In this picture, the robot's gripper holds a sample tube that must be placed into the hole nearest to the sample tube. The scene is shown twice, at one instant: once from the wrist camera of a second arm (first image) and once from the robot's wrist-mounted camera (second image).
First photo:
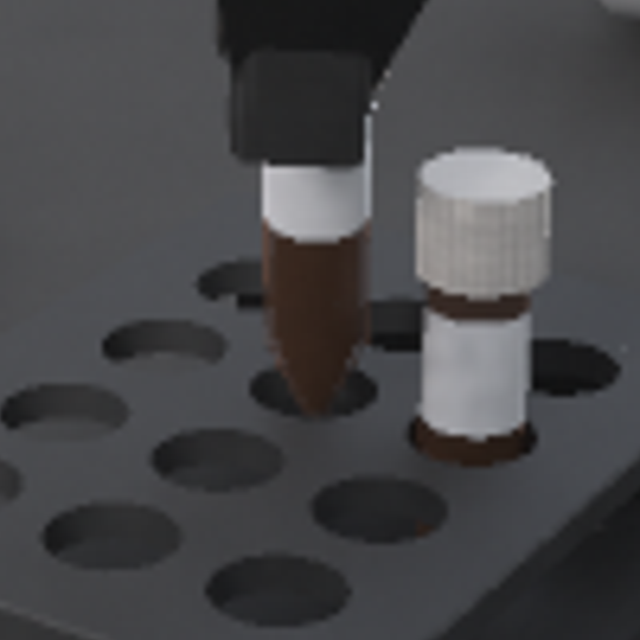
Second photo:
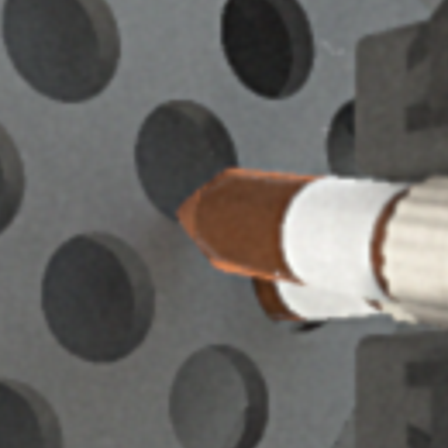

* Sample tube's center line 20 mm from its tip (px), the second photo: (315, 232)
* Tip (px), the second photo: (188, 213)
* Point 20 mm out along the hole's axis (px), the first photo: (319, 189)
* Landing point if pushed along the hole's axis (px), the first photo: (315, 413)
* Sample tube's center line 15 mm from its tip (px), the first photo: (316, 275)
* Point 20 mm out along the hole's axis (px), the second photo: (323, 131)
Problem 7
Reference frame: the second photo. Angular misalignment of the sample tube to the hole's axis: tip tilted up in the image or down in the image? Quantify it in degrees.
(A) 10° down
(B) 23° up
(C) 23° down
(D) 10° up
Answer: D
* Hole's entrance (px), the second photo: (188, 162)
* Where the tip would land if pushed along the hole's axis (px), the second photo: (186, 214)
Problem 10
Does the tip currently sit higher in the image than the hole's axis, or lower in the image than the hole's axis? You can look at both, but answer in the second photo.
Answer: Lower
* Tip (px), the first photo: (315, 410)
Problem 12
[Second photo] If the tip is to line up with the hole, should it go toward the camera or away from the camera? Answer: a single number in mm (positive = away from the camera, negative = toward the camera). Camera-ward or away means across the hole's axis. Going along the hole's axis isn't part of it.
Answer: 1.6
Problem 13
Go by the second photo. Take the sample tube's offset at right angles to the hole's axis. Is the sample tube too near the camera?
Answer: Yes
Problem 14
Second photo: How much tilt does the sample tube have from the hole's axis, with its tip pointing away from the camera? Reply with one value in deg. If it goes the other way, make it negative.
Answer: 5
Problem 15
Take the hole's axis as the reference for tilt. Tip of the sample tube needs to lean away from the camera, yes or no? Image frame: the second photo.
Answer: No
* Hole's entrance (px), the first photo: (313, 389)
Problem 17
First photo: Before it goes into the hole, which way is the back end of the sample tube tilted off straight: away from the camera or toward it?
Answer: The back end is tilted 11° toward the camera.
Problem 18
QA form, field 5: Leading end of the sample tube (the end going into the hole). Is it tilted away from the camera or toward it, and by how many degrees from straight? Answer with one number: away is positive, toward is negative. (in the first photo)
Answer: 11°
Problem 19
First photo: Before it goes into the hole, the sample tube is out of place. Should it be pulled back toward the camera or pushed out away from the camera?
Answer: Pushed out
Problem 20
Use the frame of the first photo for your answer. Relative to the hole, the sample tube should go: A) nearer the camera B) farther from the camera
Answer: B
